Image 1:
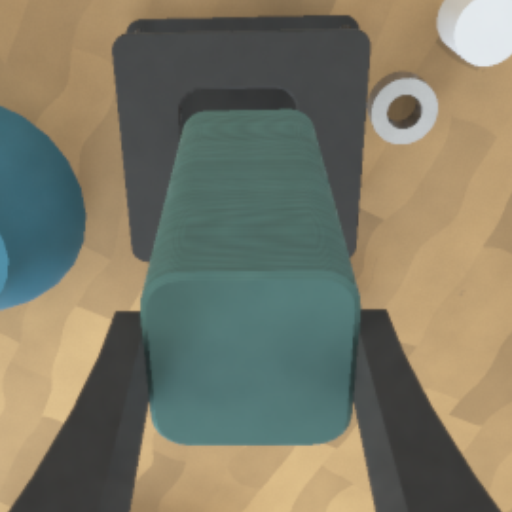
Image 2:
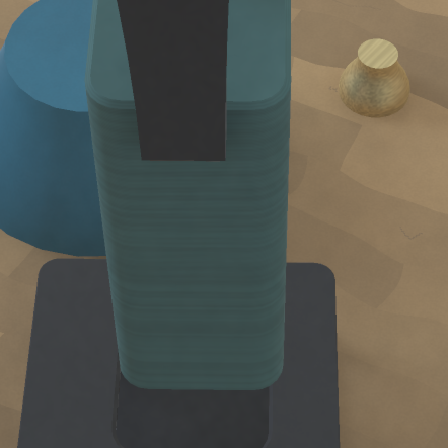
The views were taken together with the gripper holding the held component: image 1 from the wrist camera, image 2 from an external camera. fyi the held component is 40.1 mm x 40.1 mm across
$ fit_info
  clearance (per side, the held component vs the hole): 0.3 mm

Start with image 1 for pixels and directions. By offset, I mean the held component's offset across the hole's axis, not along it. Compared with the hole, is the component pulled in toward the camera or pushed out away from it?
Pulled in

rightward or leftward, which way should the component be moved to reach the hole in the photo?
leftward
